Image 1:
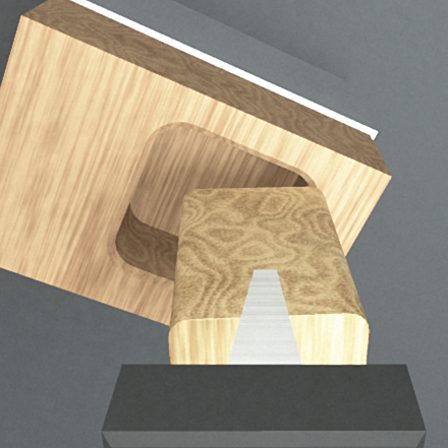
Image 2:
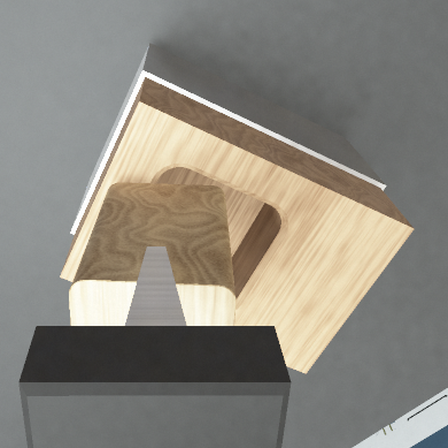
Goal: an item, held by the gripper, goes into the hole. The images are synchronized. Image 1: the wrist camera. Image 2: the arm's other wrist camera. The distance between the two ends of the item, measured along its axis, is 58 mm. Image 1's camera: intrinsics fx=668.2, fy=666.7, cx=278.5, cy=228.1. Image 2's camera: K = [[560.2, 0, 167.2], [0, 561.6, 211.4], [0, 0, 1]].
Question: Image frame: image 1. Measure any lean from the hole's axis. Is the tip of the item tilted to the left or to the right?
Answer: The tip is tilted to the left.
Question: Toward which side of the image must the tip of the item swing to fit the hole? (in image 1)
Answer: Right
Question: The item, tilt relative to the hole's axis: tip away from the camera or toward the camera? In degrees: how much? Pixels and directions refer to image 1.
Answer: toward, 0.7°
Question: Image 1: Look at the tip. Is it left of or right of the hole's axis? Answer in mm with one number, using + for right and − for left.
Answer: 11.8
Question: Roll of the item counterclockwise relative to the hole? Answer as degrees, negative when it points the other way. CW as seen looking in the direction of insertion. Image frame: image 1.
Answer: 24.4
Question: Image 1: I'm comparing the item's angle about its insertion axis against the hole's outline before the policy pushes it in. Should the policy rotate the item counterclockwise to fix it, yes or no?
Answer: No.
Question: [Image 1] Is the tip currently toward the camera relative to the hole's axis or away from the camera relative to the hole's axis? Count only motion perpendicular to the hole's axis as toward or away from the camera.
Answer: away
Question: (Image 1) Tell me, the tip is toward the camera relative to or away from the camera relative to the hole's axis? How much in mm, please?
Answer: away, 4.9 mm
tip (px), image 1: (254, 250)
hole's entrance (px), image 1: (211, 224)
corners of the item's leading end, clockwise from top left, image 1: (181, 188), (325, 185), (319, 304), (188, 309)
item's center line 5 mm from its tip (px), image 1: (255, 259)
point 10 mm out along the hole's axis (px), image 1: (210, 241)
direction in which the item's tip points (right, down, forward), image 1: [-0.08, -0.47, 0.88]
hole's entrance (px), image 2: (199, 244)
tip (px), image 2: (165, 236)
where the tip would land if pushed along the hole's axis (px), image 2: (165, 229)
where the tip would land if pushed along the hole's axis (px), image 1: (254, 241)
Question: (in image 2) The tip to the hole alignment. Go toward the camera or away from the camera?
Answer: away
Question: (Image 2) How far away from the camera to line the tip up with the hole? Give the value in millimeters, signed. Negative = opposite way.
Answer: 6.0
